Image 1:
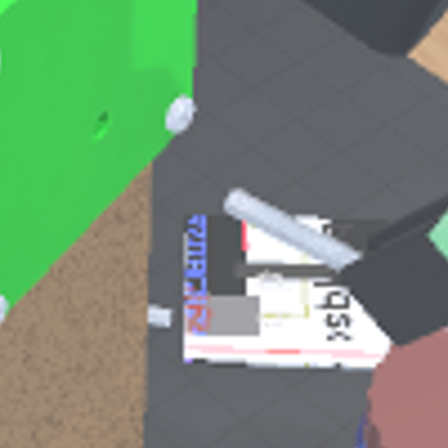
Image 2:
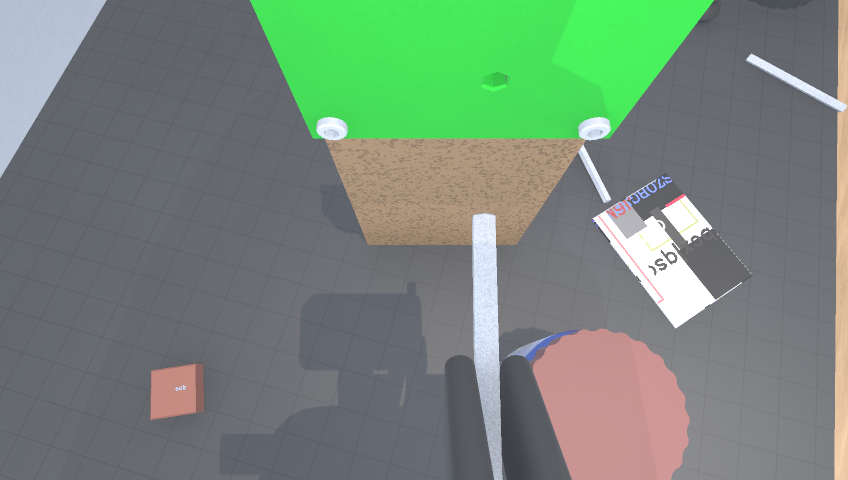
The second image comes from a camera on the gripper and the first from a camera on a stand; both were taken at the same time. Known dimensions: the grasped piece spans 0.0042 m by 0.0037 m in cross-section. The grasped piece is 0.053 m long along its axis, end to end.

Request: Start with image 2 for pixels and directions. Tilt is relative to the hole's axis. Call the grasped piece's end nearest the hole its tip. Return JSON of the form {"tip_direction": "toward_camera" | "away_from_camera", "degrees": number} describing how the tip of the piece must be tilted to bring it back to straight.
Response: {"tip_direction": "away_from_camera", "degrees": 3}

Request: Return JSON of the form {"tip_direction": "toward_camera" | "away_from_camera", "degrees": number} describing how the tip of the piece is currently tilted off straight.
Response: {"tip_direction": "toward_camera", "degrees": 3}

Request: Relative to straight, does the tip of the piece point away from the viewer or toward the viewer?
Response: toward

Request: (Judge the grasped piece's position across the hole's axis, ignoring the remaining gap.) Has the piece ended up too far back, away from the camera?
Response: No

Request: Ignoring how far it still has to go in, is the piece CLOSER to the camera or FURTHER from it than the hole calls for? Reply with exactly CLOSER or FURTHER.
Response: CLOSER

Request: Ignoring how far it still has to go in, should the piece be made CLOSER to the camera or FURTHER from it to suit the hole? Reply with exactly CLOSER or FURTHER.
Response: FURTHER

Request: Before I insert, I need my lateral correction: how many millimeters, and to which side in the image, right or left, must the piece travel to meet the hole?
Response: 3.1 mm, right

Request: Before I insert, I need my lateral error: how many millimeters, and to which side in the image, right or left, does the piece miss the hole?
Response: 3.1 mm, left

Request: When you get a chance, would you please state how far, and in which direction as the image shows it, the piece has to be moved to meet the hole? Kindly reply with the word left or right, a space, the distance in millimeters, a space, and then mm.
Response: right 3.1 mm
